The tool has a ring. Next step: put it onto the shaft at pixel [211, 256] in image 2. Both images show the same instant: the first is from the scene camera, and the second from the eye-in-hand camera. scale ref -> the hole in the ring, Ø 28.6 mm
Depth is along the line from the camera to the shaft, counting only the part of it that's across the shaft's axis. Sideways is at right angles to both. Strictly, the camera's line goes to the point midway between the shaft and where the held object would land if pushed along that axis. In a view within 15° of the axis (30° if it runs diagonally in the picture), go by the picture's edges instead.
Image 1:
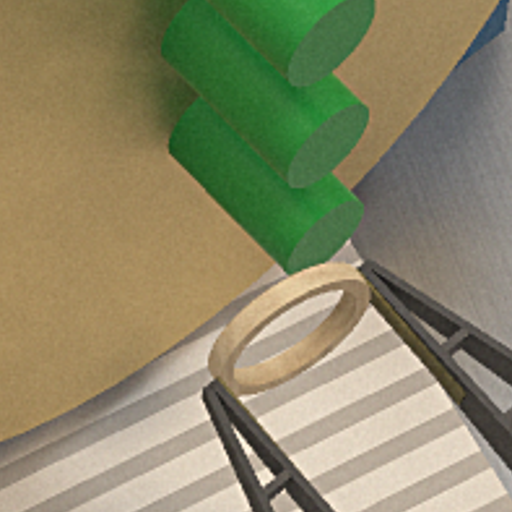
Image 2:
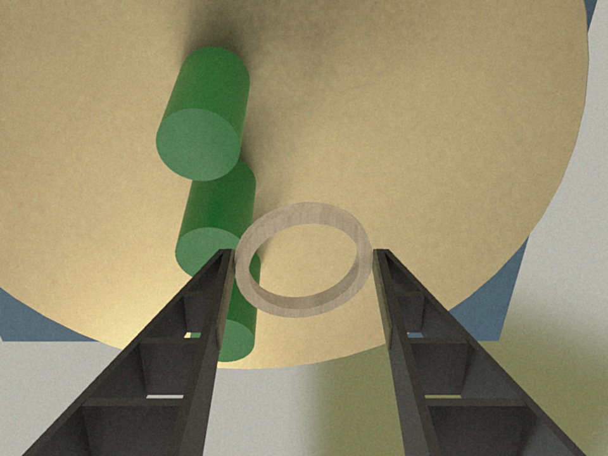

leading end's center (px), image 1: (282, 320)
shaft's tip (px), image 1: (328, 146)
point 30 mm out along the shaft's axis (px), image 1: (431, 248)
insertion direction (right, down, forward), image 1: [-0.64, -0.70, 0.31]
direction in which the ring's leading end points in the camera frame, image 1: [-0.52, -0.78, 0.34]
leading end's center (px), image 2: (302, 256)
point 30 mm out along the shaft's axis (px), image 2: (198, 333)
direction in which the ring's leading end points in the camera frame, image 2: [-0.15, -0.61, 0.78]
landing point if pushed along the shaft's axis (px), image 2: (302, 216)
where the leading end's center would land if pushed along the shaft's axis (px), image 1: (226, 262)
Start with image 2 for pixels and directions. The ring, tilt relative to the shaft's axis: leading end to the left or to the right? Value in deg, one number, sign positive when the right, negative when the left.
-9
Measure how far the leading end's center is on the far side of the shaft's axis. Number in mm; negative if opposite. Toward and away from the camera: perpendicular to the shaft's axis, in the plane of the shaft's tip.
-18
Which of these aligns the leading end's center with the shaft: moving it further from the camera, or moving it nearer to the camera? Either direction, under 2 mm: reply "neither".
further
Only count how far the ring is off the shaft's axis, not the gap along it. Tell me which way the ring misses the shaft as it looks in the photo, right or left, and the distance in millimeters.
Right, 25 millimeters
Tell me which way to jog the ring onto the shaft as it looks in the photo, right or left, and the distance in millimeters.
Left, 25 millimeters
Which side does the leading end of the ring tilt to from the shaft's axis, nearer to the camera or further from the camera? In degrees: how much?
1 degree further
